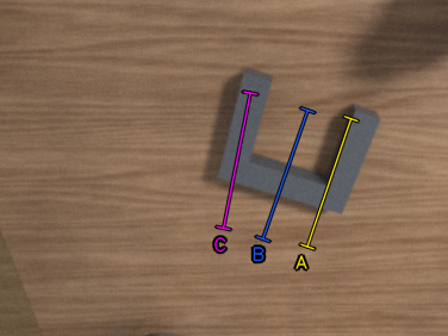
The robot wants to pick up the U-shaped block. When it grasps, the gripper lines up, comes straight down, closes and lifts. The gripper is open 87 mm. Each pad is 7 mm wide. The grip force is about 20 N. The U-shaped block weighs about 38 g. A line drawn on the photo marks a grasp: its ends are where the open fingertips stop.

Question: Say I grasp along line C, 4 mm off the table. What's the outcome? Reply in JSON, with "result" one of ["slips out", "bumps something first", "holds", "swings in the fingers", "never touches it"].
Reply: {"result": "bumps something first"}
